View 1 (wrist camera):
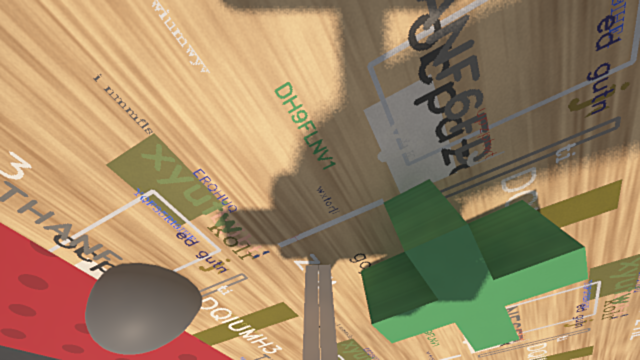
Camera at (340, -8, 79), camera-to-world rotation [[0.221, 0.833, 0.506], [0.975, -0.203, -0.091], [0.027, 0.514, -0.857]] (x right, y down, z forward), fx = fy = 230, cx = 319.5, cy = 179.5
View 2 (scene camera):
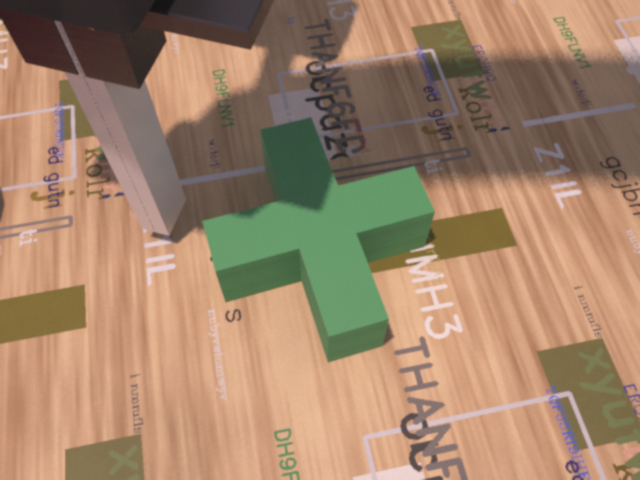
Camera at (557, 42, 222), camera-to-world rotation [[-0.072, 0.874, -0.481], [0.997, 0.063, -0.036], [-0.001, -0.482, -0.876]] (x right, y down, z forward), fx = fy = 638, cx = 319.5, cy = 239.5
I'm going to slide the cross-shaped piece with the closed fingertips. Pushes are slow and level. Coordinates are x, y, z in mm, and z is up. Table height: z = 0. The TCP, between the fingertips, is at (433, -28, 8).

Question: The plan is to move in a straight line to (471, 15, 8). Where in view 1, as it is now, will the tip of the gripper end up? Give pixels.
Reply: (411, 305)

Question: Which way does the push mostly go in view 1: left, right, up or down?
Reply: right

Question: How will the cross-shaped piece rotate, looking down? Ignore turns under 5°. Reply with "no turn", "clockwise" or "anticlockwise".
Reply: anticlockwise
